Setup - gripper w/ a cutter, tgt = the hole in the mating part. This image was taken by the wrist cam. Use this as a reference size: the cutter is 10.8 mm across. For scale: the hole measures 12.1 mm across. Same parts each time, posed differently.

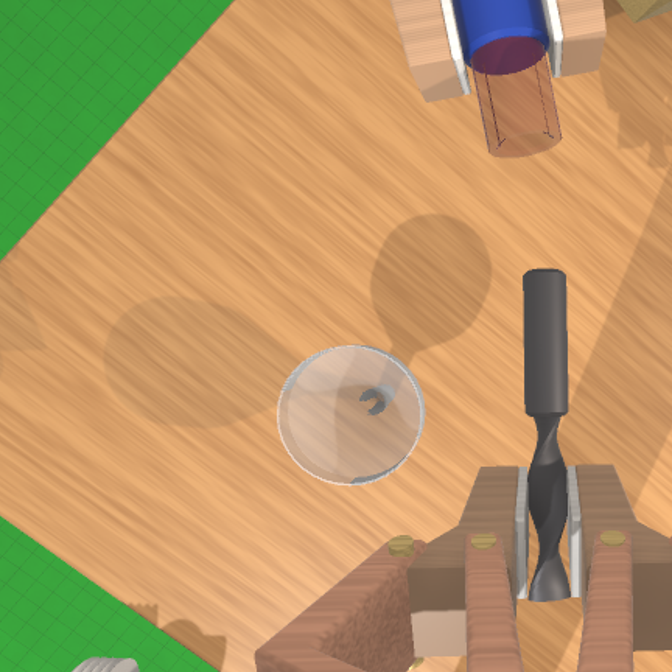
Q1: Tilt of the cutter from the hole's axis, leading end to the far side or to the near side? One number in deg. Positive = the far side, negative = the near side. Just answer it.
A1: +5
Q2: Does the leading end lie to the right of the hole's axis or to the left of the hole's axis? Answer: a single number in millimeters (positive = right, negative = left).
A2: -1.4
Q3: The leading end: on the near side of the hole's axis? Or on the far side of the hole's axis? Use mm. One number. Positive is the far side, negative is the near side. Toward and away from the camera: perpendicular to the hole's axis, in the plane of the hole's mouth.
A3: +6.9

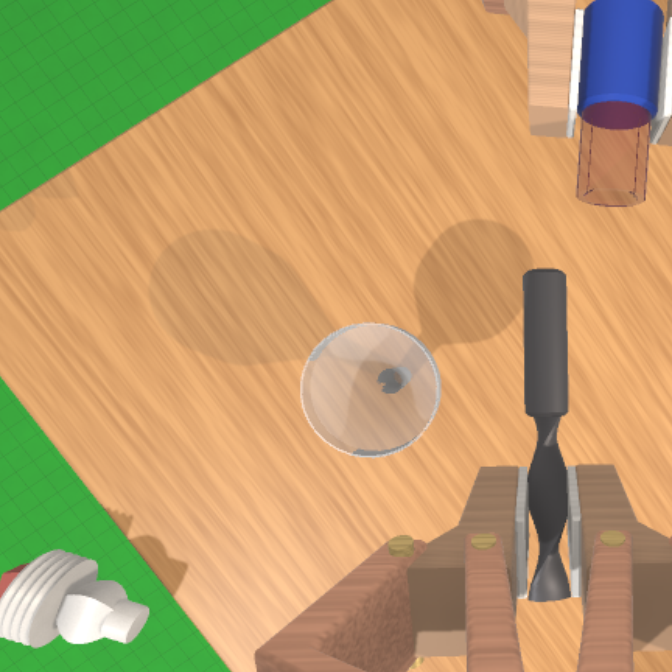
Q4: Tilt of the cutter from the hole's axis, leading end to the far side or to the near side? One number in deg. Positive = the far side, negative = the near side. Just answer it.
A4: +3
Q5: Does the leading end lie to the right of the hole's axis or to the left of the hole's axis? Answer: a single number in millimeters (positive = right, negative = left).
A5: -15.2
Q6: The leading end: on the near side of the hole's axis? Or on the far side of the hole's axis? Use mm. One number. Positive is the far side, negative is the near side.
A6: -3.5

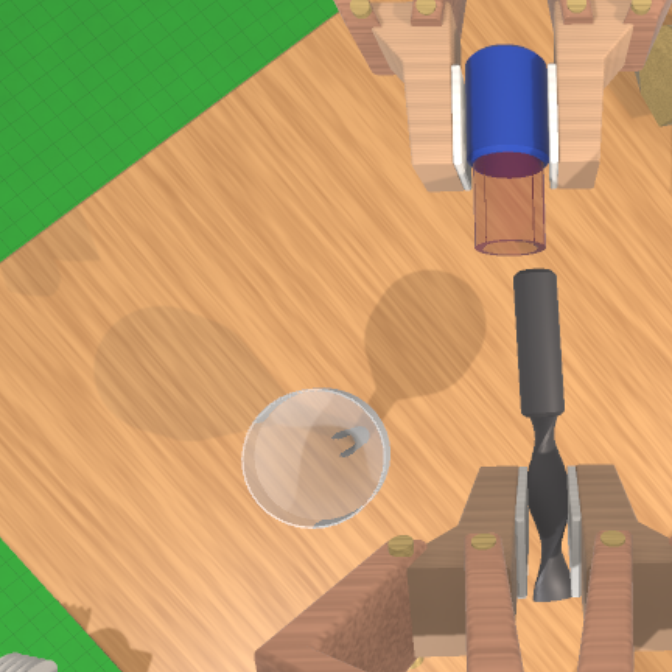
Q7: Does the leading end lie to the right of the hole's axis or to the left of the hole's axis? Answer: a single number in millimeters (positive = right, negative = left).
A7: +5.8
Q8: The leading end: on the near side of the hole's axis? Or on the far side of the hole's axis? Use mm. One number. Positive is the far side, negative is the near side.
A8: +0.1

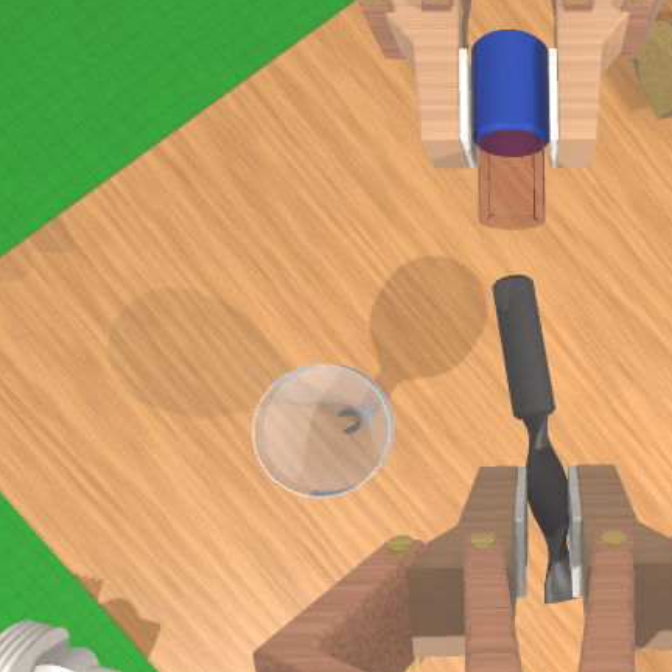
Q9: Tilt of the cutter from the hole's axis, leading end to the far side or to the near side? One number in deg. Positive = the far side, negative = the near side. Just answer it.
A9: +7
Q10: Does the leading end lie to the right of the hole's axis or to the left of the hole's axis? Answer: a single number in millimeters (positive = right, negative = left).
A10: -0.2
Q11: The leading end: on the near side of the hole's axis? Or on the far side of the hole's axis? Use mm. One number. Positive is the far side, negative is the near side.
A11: -2.1

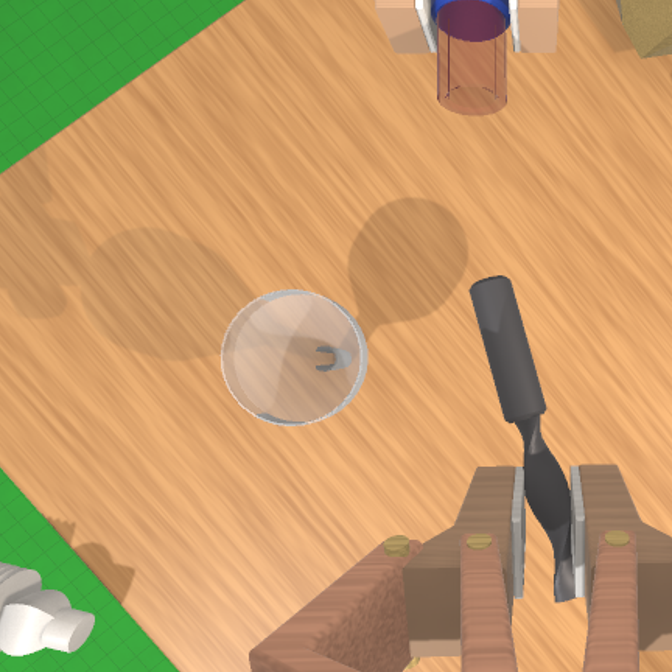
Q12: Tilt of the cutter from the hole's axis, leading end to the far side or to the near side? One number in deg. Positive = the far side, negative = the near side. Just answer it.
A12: +4
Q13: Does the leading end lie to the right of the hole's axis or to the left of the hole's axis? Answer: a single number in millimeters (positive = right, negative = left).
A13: +3.7
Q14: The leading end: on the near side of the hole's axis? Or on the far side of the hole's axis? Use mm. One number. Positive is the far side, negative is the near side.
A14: -0.5

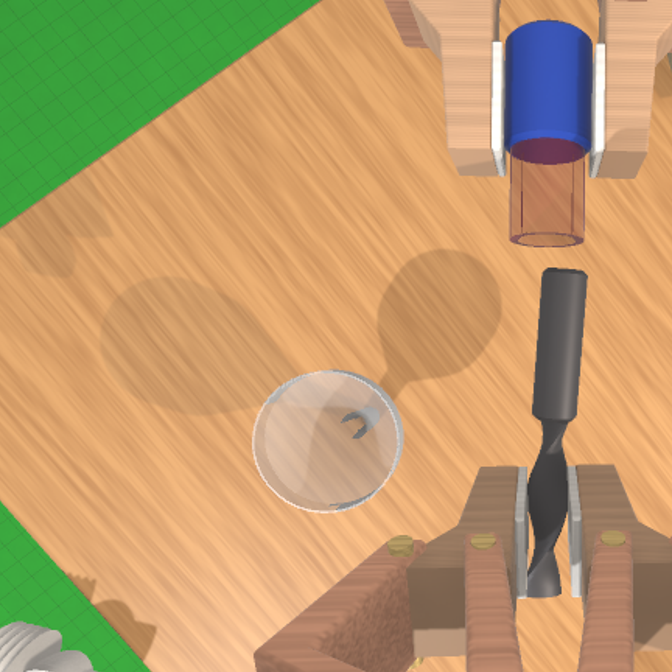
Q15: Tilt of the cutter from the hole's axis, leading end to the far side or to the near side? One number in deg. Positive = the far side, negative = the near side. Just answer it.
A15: -6
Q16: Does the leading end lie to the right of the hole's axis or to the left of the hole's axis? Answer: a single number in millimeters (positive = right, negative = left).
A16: +4.4
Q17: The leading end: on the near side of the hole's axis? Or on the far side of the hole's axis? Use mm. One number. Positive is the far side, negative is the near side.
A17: +0.4

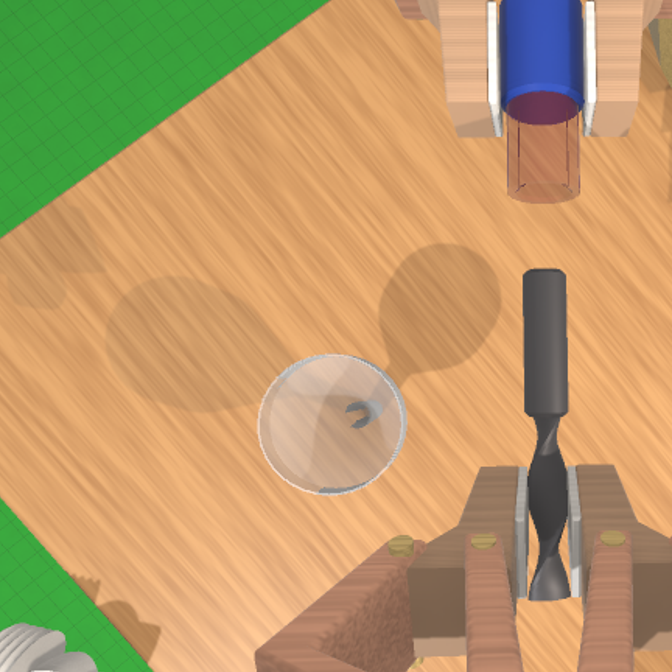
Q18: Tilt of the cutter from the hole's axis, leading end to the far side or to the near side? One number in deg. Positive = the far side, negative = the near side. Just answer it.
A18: -1
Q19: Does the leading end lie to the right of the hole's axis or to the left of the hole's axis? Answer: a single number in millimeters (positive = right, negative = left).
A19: -0.2
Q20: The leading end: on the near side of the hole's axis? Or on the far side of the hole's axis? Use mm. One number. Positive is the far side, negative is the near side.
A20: +3.5
